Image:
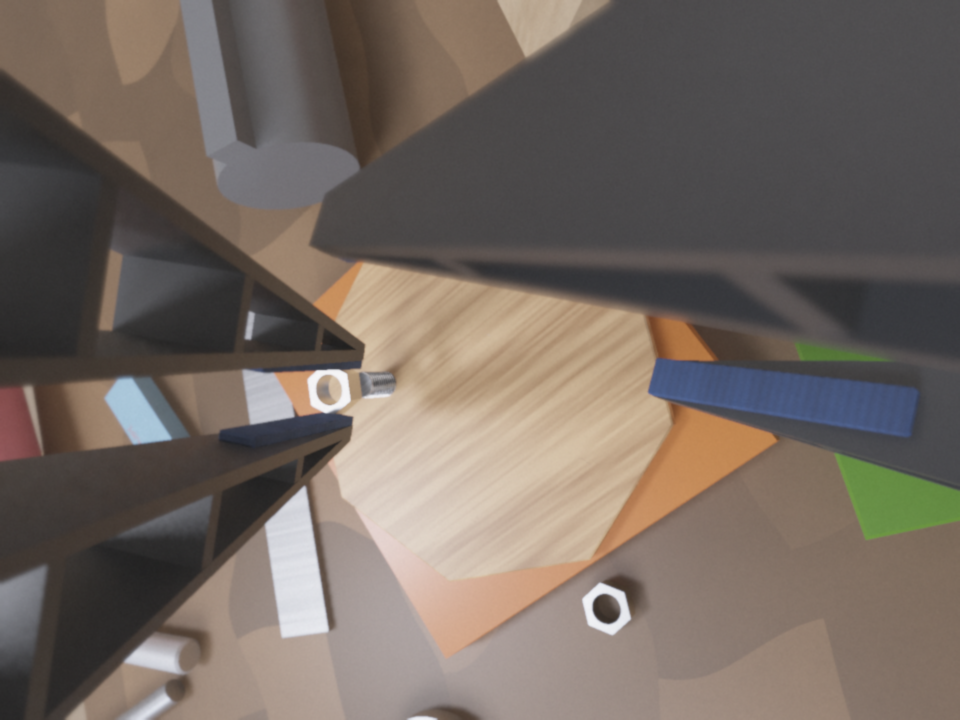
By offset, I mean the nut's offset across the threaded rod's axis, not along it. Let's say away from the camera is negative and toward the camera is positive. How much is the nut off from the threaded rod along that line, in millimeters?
-1.2 mm

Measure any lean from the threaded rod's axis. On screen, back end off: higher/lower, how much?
Lower, 4°

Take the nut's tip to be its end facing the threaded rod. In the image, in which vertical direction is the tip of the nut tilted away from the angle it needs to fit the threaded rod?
Up
